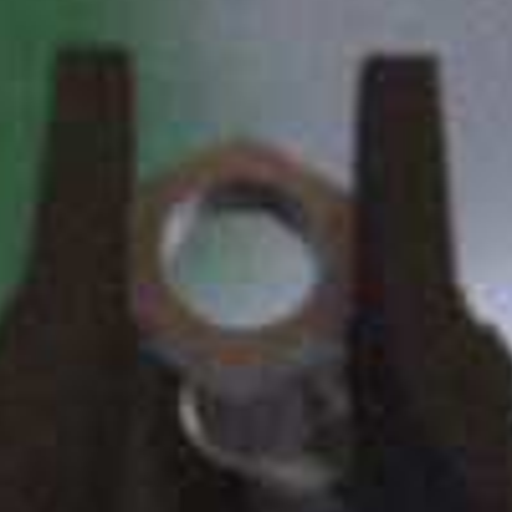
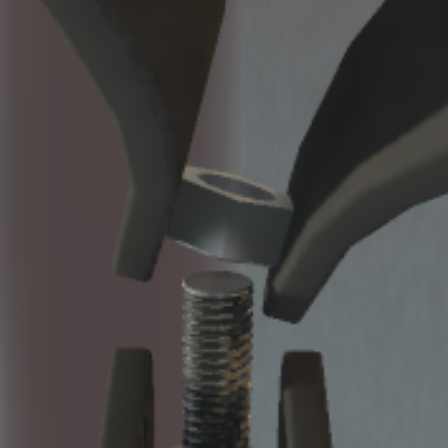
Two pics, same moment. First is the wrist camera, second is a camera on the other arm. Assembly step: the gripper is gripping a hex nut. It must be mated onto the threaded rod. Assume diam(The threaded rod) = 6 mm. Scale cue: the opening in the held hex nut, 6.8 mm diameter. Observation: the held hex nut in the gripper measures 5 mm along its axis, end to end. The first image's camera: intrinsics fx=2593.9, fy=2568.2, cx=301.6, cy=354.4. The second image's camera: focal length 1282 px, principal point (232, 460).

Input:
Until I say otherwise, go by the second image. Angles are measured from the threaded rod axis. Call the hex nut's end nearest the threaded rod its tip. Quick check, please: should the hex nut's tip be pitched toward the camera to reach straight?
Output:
No
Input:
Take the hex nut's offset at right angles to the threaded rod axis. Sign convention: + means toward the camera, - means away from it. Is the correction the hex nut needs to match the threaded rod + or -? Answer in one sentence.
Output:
The correction is +.
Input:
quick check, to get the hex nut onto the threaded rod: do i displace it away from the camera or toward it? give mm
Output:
toward the camera, 5.0 mm
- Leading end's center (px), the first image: (240, 284)
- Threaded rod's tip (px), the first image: (246, 399)
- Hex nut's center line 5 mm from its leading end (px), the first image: (241, 252)
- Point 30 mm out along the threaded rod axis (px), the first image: (23, 250)
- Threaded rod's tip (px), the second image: (218, 281)
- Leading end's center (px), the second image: (219, 245)
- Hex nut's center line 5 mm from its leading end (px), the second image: (236, 188)
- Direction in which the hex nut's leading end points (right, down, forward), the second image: [-0.28, 0.89, 0.37]
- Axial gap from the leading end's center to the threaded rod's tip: 1.4 mm
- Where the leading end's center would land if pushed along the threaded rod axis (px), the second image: (219, 262)
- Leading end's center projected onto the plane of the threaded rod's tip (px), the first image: (248, 291)
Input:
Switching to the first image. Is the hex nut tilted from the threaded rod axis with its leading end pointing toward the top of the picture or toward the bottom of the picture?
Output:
Down
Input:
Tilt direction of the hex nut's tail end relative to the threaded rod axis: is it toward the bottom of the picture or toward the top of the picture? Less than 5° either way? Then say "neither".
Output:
neither
